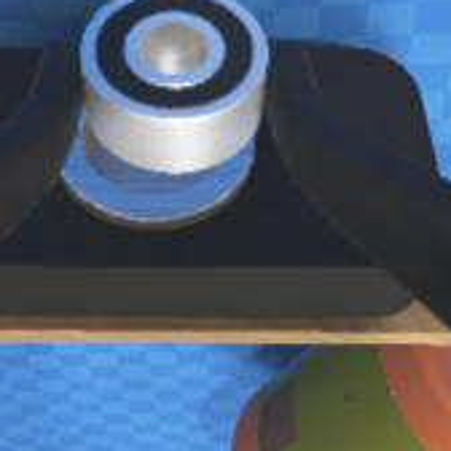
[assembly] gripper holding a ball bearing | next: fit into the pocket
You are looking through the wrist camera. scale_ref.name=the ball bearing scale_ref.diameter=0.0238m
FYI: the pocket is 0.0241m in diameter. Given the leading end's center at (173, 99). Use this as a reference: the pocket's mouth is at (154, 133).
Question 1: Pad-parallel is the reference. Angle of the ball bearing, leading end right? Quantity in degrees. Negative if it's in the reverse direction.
-0.9
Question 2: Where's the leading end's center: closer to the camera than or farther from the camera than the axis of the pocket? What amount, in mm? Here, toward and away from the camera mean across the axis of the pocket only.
15.1 mm closer
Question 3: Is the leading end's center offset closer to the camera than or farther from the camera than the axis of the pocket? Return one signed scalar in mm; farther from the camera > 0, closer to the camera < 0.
-15.1
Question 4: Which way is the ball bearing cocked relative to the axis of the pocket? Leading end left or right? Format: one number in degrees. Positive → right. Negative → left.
-0.5
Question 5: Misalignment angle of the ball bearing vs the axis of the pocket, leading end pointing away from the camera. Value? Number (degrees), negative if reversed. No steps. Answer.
0.2
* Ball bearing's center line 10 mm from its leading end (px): (174, 49)
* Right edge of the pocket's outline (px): (226, 133)
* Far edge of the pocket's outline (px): (153, 78)
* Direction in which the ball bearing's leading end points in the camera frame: [0.01, 0.69, 0.73]
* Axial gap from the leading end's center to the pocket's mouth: 27.2 mm
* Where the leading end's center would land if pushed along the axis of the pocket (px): (172, 211)
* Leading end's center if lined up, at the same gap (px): (151, 19)
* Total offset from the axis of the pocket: 15.4 mm
